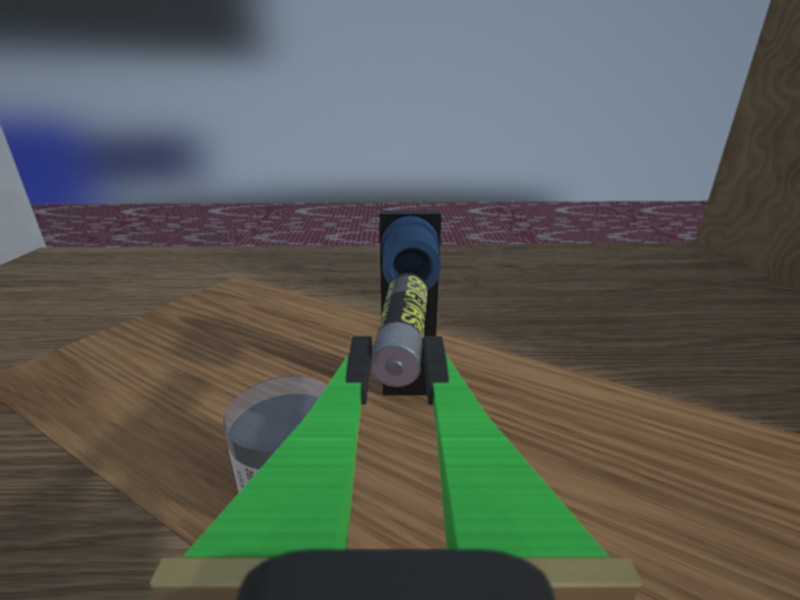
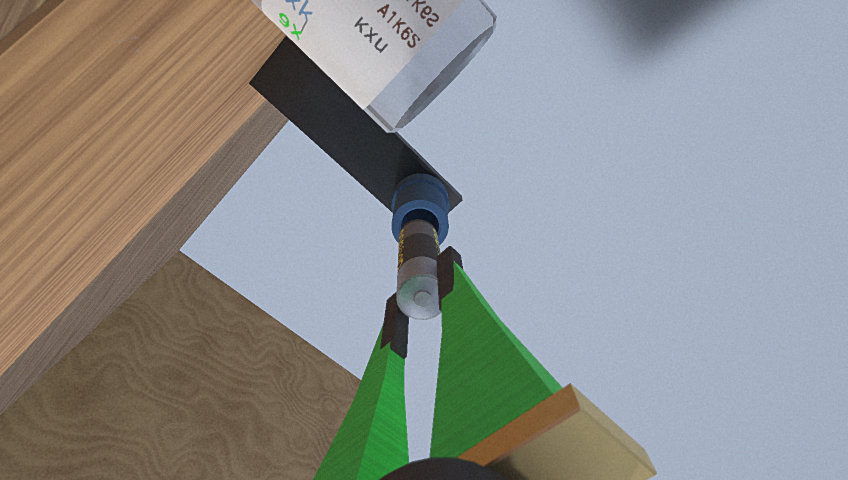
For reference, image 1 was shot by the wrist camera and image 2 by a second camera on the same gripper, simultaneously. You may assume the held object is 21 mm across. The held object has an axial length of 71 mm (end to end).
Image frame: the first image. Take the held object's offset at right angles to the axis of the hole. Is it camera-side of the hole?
No.

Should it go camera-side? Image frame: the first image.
Yes.

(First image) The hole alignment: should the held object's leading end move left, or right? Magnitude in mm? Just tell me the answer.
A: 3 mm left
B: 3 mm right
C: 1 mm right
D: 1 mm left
B

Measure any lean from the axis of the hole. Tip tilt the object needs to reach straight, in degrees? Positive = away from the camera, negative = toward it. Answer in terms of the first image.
+2°

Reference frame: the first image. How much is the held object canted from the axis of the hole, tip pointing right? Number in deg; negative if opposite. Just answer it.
6

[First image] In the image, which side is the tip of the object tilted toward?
Right
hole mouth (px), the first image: x=411, y=267
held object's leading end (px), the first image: x=408, y=290
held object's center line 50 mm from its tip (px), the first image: x=399, y=340
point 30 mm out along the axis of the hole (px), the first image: x=413, y=288
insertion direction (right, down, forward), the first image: [0.00, -0.44, 0.90]
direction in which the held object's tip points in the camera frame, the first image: [0.10, -0.47, 0.88]
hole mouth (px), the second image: x=420, y=226
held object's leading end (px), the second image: x=418, y=237
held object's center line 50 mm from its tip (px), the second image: x=421, y=276
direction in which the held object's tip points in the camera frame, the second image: [-0.04, -0.35, 0.94]
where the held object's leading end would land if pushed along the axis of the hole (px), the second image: x=418, y=220
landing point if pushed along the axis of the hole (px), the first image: x=407, y=273

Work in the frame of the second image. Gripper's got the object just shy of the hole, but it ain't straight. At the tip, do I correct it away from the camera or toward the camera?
Toward

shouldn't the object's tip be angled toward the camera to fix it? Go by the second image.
yes
